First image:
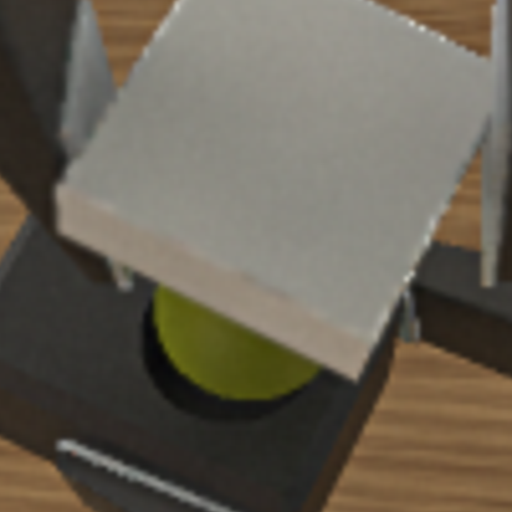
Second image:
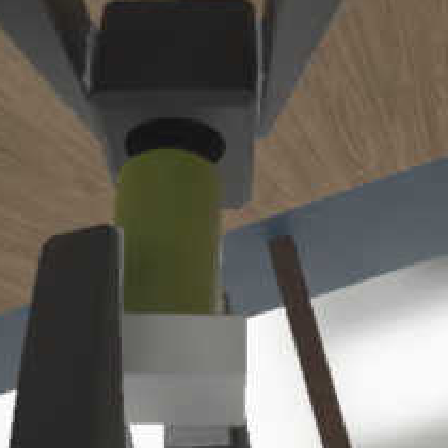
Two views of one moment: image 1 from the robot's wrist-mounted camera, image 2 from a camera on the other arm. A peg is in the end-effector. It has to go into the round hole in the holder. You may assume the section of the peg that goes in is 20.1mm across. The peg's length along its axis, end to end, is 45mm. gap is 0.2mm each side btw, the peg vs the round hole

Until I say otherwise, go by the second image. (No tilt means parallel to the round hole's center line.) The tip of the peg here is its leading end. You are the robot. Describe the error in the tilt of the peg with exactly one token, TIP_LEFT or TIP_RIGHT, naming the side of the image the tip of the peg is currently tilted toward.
TIP_RIGHT
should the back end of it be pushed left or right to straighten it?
right
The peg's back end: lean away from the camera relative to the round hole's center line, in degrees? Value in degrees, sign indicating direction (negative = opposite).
-5.0
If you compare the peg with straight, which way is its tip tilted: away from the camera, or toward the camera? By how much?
Away from the camera, 5.0 degrees
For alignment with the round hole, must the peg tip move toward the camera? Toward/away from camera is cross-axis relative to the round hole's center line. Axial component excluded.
no
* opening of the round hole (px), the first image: (231, 336)
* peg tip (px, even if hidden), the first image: (248, 315)
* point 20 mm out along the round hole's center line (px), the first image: (227, 264)
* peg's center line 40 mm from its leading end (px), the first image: (288, 149)
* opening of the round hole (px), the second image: (174, 147)
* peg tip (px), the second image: (170, 175)
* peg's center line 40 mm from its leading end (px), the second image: (159, 375)
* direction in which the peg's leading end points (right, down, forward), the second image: [-0.04, -0.88, 0.48]
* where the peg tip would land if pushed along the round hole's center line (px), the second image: (172, 141)
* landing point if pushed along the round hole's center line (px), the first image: (249, 341)
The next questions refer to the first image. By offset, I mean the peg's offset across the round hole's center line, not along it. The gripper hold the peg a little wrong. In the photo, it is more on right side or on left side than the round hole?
Right side
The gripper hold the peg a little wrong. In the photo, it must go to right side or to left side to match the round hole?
Left side
